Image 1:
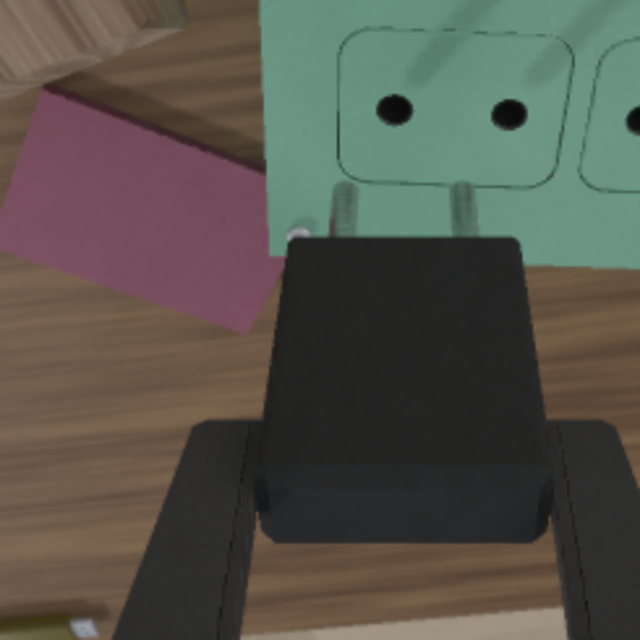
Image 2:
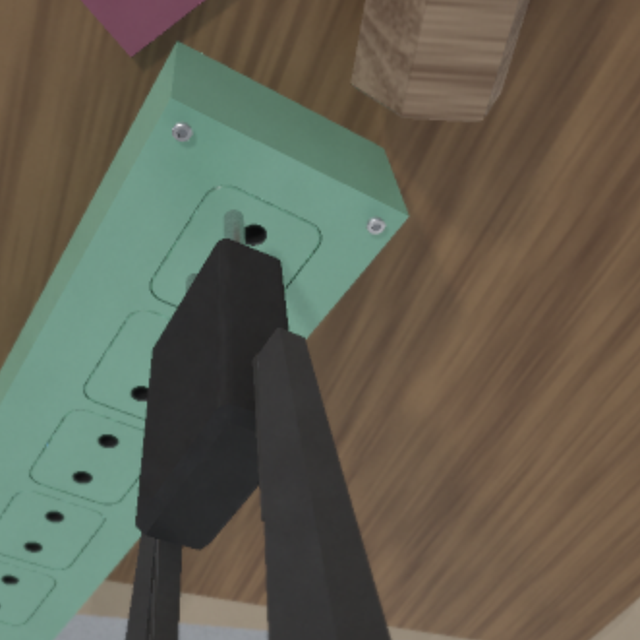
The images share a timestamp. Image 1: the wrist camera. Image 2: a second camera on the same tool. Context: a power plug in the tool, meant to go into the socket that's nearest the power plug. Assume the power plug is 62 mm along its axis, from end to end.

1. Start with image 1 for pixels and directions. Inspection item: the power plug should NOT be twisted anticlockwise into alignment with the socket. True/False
True
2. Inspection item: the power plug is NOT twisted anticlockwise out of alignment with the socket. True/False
False
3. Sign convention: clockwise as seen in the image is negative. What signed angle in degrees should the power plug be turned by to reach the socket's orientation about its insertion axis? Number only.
-3
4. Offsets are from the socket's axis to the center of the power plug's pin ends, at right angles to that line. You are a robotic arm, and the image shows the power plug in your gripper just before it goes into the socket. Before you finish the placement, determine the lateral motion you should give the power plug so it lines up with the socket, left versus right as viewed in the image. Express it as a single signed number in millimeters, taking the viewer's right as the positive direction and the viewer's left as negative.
+8.3 mm
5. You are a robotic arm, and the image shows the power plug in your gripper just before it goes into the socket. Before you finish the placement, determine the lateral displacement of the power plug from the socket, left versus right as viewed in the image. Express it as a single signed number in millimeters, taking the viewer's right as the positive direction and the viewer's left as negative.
-8.3 mm
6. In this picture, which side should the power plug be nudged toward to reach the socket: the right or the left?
It should be nudged toward the right.
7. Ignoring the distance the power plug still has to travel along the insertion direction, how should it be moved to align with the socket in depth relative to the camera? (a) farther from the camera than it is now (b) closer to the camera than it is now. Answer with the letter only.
b
